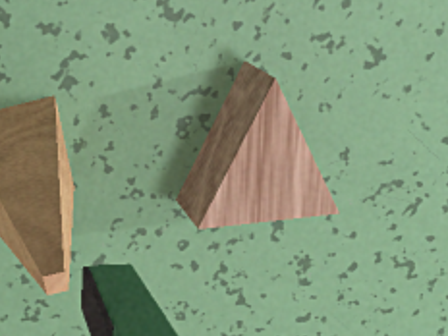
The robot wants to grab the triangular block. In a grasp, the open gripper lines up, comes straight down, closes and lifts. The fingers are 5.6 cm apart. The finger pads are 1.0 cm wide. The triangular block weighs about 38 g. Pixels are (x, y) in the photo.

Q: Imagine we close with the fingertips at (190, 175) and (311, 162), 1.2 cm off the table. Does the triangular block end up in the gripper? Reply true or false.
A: true
